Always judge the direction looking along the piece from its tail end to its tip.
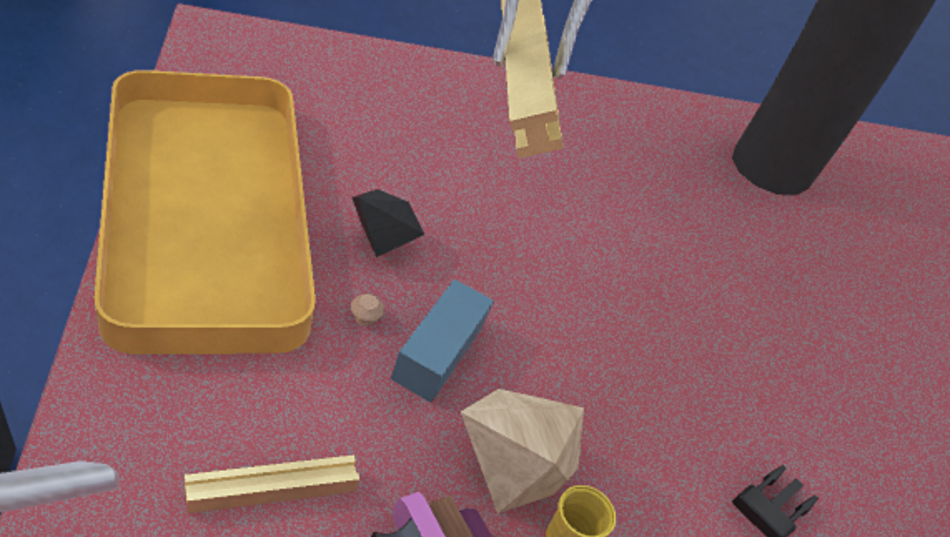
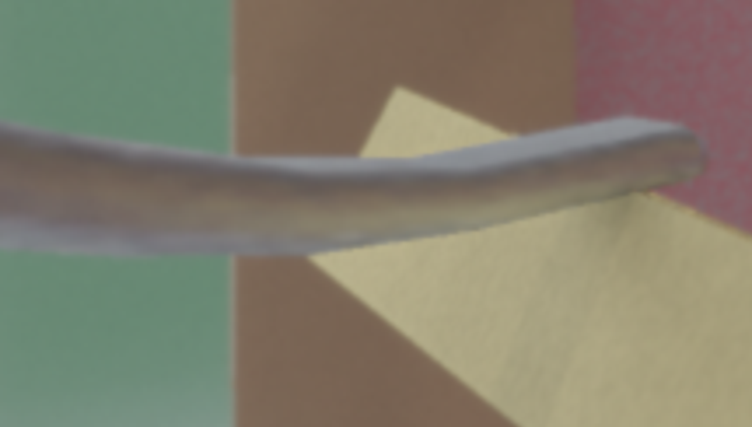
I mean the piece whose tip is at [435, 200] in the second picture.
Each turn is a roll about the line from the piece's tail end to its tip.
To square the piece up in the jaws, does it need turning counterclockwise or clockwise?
Counterclockwise
